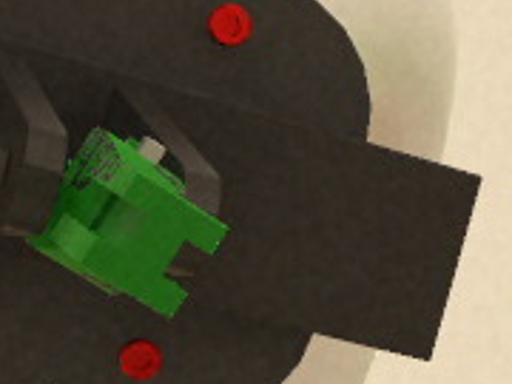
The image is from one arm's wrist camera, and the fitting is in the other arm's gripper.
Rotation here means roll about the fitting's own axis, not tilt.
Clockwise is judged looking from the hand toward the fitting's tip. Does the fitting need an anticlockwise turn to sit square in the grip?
No
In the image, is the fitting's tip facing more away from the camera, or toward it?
Toward
